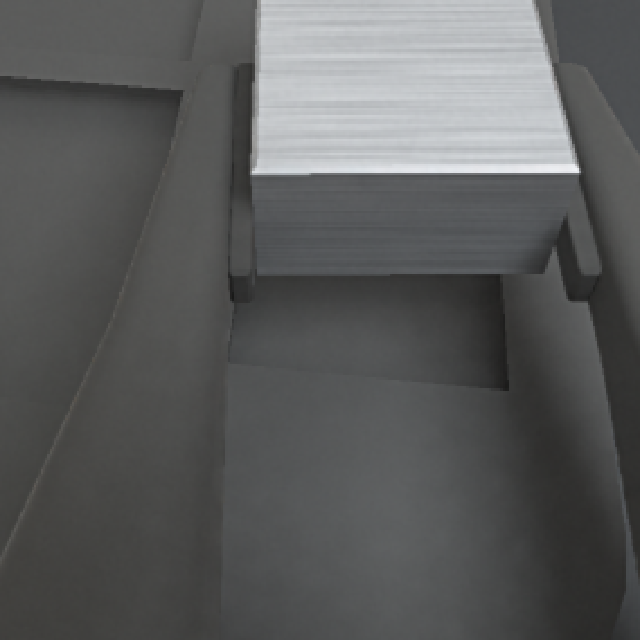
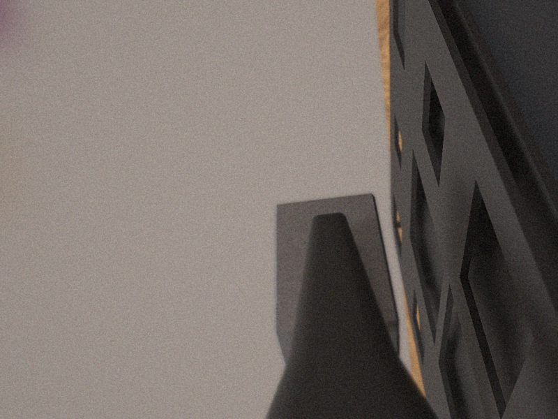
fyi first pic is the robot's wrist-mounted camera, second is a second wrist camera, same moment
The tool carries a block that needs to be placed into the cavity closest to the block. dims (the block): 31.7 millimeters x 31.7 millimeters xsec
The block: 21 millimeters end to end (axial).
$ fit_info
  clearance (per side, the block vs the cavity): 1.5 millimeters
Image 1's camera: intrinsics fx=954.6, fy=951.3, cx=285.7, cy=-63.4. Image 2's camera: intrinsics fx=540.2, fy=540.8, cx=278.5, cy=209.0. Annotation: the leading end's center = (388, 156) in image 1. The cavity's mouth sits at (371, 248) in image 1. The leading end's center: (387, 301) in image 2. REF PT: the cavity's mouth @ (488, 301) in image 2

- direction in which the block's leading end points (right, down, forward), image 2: [0.99, -0.12, -0.11]
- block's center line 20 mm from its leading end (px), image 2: (290, 311)
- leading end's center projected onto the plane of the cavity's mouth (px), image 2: (487, 292)
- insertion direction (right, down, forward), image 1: [0.01, 0.74, 0.68]

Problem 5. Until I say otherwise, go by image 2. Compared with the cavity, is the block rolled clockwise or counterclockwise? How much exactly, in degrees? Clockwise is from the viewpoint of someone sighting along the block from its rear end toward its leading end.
counterclockwise, 6 degrees
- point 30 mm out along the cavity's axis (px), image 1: (385, 113)
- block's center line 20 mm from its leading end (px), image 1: (400, 50)
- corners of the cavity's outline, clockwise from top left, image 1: (259, 133), (492, 151), (509, 391), (226, 362)

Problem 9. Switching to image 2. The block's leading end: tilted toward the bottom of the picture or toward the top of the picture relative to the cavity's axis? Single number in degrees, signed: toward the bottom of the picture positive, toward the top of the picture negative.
0
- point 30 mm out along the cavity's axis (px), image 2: (337, 315)

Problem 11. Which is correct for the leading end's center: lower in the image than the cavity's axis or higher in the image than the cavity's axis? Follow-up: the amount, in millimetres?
higher, 2 mm

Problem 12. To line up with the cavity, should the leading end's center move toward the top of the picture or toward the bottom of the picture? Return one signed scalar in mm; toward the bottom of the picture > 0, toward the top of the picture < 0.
2
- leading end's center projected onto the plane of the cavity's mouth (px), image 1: (378, 239)
